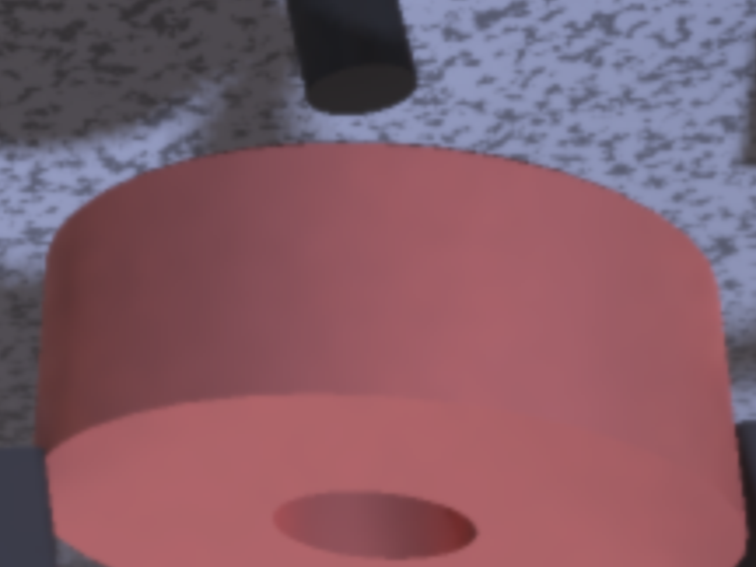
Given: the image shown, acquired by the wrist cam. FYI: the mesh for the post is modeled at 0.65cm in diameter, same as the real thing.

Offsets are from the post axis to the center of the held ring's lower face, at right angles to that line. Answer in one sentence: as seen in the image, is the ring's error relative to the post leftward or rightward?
Its error is leftward.

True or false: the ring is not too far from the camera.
True

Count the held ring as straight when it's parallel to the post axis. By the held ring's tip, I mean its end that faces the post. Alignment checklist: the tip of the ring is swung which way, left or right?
right

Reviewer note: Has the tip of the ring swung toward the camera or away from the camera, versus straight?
The tip has swung 4° away from the camera.
